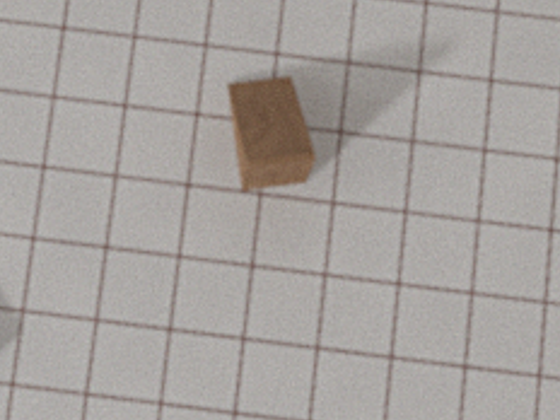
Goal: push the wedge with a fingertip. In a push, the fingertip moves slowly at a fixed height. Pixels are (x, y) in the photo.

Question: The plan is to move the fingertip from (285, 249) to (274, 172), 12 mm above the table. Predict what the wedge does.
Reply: It slides along with almost no turn.
